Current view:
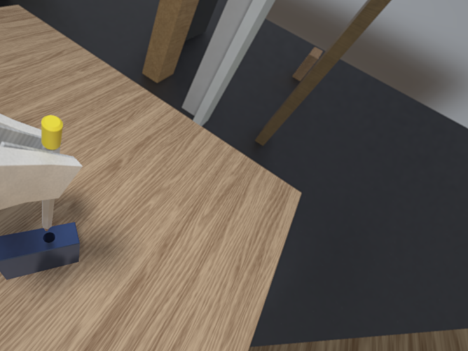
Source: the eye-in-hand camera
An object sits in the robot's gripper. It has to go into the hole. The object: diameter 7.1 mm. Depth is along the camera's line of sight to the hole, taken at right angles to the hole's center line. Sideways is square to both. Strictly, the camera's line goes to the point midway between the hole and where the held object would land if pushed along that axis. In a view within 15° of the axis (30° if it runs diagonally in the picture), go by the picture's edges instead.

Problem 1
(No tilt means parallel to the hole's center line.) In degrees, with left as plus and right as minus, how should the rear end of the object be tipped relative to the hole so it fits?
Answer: +4°
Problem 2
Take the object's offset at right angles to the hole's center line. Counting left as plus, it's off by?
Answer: 1.1 mm
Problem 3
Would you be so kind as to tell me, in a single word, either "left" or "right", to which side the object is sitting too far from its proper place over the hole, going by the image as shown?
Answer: left
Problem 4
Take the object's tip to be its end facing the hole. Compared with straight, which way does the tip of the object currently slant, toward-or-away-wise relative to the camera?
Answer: Away from the camera
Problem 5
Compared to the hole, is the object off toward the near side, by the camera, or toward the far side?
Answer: Toward the far side, 4.8 mm.
